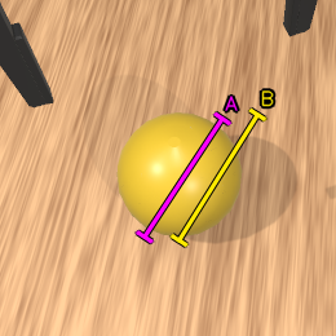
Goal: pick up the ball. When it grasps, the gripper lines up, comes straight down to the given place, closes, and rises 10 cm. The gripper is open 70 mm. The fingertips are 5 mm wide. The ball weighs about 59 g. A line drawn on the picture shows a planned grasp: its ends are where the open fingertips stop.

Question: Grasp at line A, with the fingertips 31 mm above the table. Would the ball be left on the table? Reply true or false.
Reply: false
